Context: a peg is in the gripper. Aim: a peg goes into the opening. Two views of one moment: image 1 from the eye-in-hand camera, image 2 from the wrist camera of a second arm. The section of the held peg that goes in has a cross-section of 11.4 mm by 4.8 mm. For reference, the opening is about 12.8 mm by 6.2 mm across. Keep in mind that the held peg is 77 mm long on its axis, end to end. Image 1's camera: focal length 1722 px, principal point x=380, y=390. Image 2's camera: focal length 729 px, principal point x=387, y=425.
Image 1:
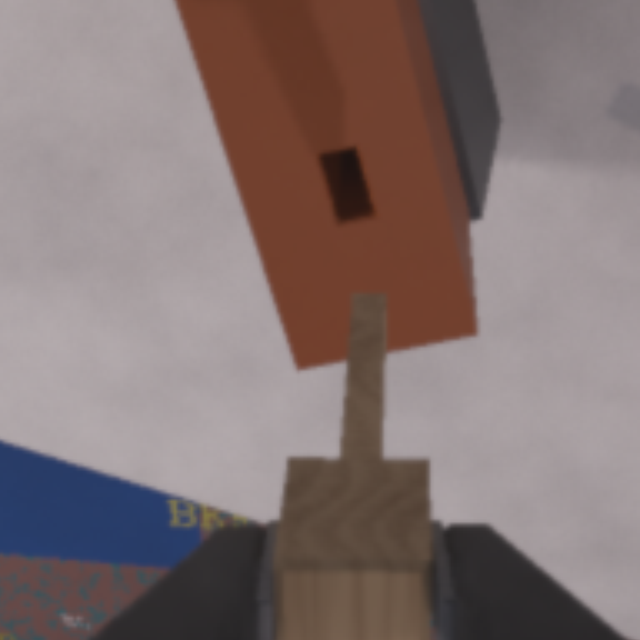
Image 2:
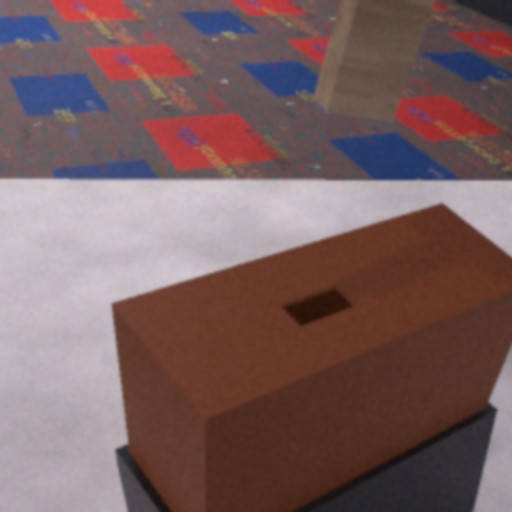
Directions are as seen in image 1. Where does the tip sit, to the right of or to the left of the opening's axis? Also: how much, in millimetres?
right, 3.7 mm

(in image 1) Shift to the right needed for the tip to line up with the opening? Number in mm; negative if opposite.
-3.7

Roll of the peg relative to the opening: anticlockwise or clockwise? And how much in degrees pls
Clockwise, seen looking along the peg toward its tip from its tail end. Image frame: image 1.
clockwise, 14°

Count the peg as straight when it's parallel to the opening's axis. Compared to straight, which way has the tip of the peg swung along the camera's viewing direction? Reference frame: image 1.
Away from the camera

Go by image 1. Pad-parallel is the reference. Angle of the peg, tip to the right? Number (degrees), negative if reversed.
2

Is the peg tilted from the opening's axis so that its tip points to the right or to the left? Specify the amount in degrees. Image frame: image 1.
right, 1°

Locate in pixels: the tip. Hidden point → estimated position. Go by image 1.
x=369, y=330

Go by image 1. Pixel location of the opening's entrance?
x=347, y=186

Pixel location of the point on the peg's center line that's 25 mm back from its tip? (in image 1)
x=365, y=408

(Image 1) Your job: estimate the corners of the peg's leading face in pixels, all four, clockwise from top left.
x=352, y=293, x=386, y=294, x=385, y=367, x=352, y=367

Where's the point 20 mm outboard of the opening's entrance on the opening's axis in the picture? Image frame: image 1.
x=345, y=251

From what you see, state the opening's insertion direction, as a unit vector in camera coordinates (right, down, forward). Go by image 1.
[0.00, -0.59, 0.81]

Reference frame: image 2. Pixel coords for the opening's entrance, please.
x=319, y=305

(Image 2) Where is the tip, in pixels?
x=354, y=109

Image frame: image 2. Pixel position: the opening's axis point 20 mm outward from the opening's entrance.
x=332, y=214

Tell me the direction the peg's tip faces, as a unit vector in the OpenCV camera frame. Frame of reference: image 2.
[-0.33, 0.70, 0.63]

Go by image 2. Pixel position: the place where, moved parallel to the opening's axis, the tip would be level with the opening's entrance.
x=322, y=318

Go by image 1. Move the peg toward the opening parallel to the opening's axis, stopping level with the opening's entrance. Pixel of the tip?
x=370, y=190

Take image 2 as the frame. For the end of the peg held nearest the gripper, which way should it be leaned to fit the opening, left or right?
left

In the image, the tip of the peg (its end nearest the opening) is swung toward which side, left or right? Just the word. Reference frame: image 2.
left
